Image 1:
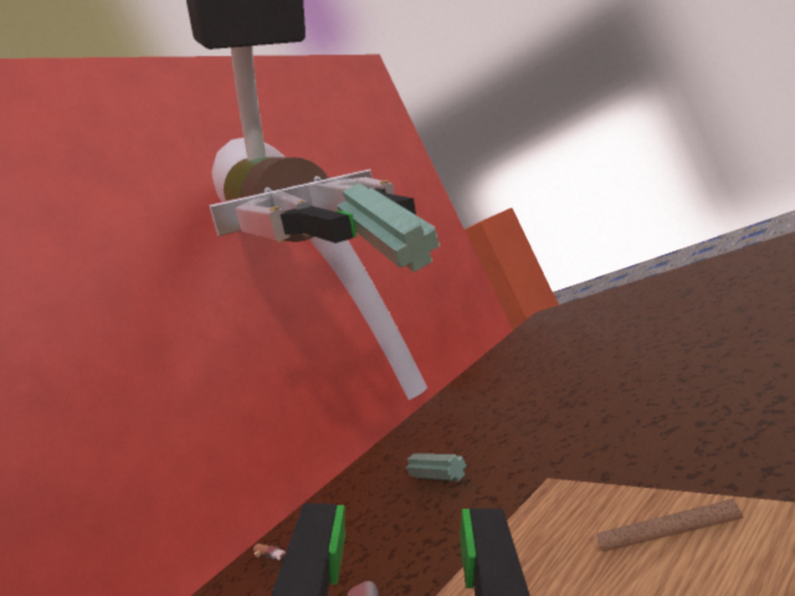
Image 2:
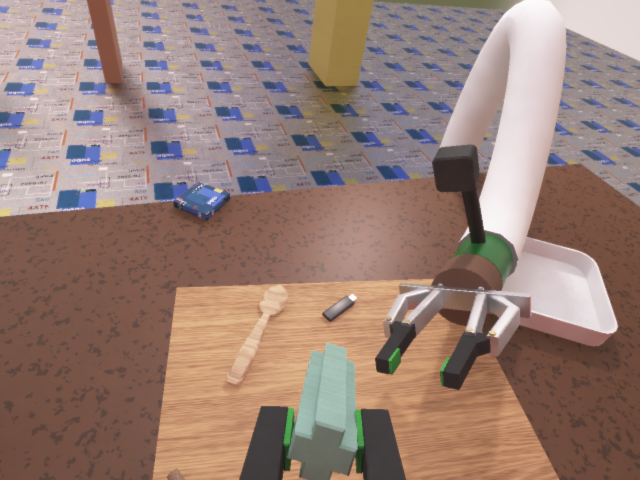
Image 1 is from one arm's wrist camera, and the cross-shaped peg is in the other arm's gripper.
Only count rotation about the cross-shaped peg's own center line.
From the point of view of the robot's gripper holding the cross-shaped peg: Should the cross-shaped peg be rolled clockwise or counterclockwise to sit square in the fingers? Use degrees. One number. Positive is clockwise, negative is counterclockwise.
-14
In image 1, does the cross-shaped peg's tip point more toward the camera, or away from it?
toward
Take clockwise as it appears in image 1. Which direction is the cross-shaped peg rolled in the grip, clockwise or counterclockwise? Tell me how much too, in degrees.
14° counterclockwise
